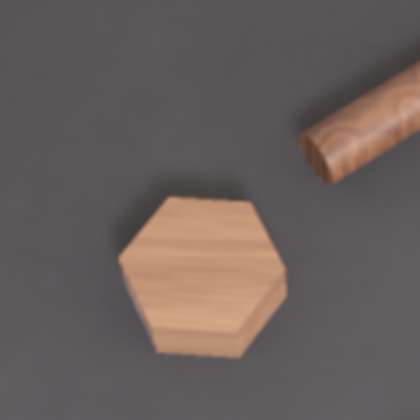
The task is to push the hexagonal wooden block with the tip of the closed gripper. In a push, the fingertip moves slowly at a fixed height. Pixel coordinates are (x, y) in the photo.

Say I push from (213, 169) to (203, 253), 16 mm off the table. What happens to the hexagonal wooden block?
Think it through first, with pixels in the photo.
In the photo, it goes mostly down.
The center of mass is at (203, 277). Projected to the push's height, it's at (203, 272).
The push's line passes through the center of mass.
Pushing down, through the center of mass, slides it with almost no turn.
Answer: It slides along with almost no turn.
